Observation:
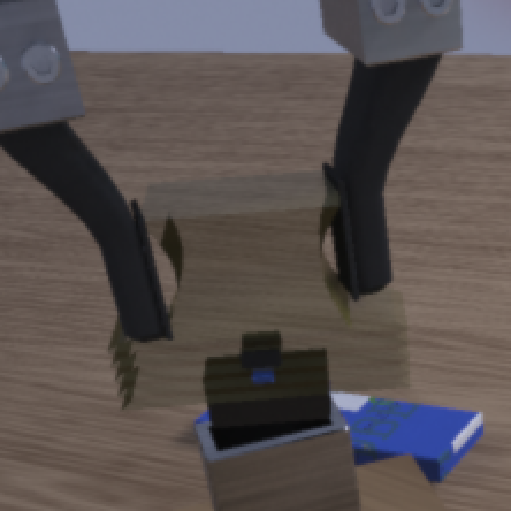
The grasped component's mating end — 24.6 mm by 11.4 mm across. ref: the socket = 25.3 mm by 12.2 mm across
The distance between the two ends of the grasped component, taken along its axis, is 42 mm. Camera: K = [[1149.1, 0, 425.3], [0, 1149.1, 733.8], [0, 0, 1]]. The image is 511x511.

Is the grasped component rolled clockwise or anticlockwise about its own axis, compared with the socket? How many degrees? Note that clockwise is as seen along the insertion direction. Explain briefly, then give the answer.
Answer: Across its tip, its midline runs from (215, 415) to (328, 406)
Matched to the socket, that would run from (216, 421) to (327, 400)
So it's rolled about 13° clockwise
Answer: 13 deg clockwise

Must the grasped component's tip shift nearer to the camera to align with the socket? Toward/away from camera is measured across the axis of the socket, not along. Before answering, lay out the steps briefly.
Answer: Tip at (272, 410), socket at (270, 425)
Gap along the axis ≈ 6.2 mm
Pushed straight in, it lands at (277, 438)
Its miss has a component of 13.3 px nearer to the camera
Scale that way ≈ 2.19 px/mm
Offset = 13.3 / 2.19 = 6.1 mm
Answer: No

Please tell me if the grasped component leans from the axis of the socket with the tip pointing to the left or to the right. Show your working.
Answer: Tip at (272, 410)
30 mm back along its center line: (251, 263)
If it were straight, that would be at (243, 264)
The difference has a component of 7.2 px to the right
At about 5.29 px/mm, that's 7.2 / 5.29 = 1.4 mm
Its top leans asin(1.4 / 30) = 3° that way, so its tip points to the left
Answer: Left

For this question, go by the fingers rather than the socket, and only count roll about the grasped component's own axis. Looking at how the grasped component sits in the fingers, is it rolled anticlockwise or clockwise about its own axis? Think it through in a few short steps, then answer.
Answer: Across its tip, its midline runs from (215, 415) to (328, 406)
Square in the fingers, that would run from (216, 421) to (327, 400)
So it's rolled about 13° clockwise
Answer: Clockwise

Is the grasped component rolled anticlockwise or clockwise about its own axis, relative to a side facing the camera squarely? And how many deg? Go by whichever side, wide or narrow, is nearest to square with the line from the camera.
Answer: 5 deg clockwise

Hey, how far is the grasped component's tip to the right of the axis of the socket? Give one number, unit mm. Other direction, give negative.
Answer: 1.1
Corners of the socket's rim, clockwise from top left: (207, 426), (320, 401), (333, 424), (217, 451)
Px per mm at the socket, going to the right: 4.7
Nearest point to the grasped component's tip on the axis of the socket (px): (264, 398)
